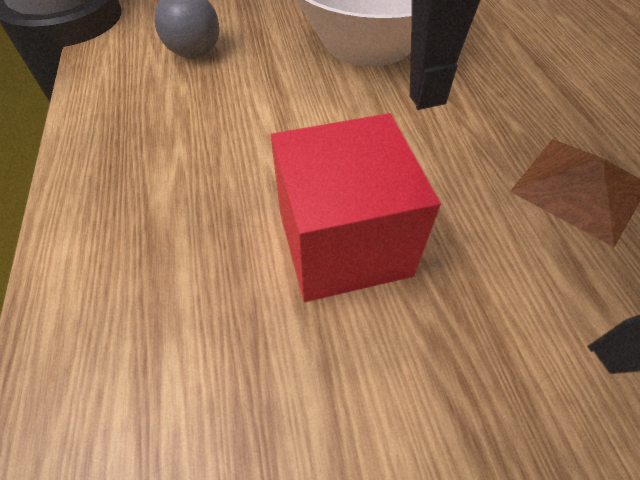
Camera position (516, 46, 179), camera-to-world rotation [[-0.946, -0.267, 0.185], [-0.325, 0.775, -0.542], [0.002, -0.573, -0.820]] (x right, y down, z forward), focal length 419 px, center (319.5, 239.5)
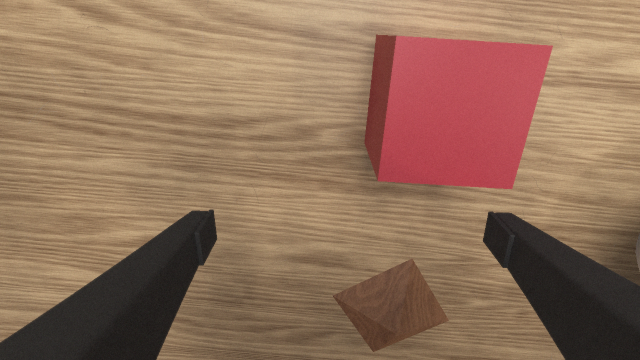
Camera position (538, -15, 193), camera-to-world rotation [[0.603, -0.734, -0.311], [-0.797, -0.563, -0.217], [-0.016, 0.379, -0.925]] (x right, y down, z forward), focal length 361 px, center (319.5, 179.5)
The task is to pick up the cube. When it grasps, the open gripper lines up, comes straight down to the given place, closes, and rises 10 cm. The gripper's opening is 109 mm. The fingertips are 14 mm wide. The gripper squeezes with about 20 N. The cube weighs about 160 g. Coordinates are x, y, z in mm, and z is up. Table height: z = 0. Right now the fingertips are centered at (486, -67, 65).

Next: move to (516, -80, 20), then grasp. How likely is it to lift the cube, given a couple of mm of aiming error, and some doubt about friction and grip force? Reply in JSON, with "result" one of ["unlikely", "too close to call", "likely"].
{"result": "likely"}

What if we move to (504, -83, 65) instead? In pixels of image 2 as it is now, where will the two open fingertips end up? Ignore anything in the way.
(273, 214) and (547, 216)

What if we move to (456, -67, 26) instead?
(207, 227) and (412, 228)

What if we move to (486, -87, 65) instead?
(256, 249) and (518, 251)

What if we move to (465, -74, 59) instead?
(209, 259) and (455, 261)

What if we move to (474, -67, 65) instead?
(201, 244) and (463, 246)

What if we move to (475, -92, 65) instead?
(252, 274) and (506, 277)

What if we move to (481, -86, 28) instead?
(262, 216) and (474, 217)

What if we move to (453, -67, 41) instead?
(194, 247) and (415, 249)
